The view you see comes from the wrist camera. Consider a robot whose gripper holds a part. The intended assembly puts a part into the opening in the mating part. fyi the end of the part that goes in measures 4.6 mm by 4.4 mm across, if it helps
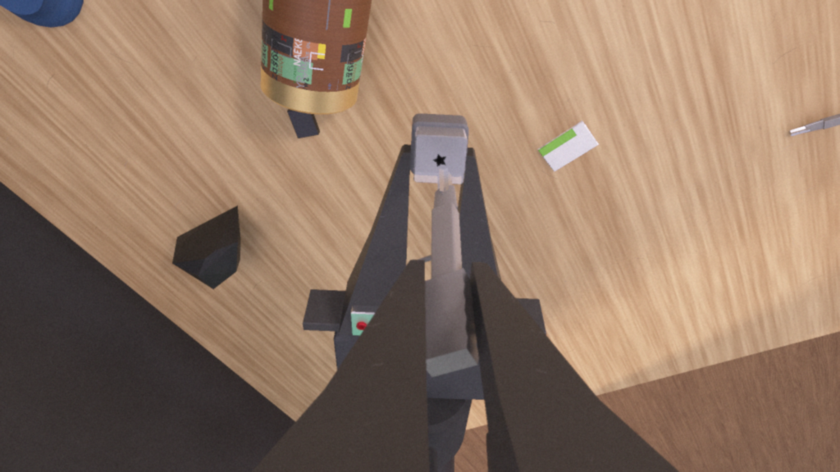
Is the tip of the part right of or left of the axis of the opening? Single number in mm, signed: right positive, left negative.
1.0
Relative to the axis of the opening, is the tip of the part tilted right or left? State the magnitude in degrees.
2° right
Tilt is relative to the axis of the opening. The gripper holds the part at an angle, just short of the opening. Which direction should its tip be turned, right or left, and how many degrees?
Left, 2 degrees
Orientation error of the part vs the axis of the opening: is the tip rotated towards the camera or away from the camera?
Towards
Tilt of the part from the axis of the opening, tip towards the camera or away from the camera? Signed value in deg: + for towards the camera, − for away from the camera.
11
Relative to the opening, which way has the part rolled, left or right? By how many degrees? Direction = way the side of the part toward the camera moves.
29° left
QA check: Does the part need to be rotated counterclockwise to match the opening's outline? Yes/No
No
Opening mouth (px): (439, 160)
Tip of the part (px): (444, 173)
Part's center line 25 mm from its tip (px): (445, 219)
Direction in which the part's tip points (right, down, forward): [0.02, -0.63, 0.78]
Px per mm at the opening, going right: 2.9
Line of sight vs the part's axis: 32°
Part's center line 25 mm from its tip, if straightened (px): (447, 204)
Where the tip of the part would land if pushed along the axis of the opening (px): (443, 160)
